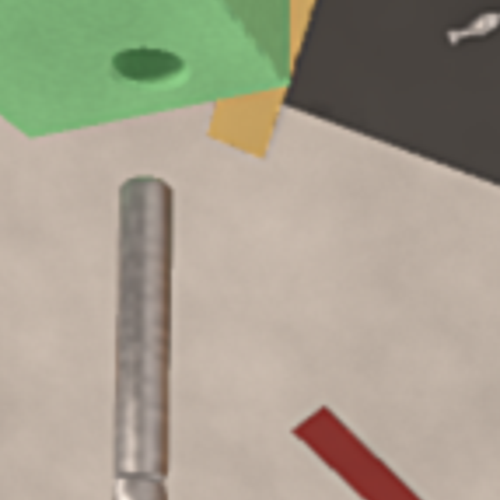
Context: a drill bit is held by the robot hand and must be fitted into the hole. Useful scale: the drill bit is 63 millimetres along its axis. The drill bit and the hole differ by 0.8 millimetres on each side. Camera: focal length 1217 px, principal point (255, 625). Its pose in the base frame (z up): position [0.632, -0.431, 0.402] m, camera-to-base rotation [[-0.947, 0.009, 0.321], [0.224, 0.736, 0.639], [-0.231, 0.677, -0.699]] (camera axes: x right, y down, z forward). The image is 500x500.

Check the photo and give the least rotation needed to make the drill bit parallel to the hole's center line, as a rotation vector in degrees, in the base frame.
[0, 0, 0]
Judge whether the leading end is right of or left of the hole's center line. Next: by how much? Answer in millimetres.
0.0 mm
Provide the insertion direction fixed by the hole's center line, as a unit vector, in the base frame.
[0.00, -0.69, -0.72]
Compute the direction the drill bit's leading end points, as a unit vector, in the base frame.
[0.00, -0.69, -0.72]
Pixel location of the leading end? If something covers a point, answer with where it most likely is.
(146, 185)
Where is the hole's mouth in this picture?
(148, 70)
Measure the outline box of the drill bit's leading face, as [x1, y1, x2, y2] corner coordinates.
[124, 176, 168, 194]
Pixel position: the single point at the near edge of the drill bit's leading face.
(146, 176)
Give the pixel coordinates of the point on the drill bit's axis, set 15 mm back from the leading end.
(143, 342)
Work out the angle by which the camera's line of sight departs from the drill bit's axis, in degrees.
67
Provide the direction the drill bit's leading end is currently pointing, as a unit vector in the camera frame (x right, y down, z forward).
[0.01, -1.00, 0.07]
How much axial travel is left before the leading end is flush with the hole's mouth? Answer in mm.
11.2 mm
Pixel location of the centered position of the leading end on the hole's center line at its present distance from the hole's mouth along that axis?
(146, 185)
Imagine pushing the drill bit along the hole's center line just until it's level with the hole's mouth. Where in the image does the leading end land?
(148, 70)
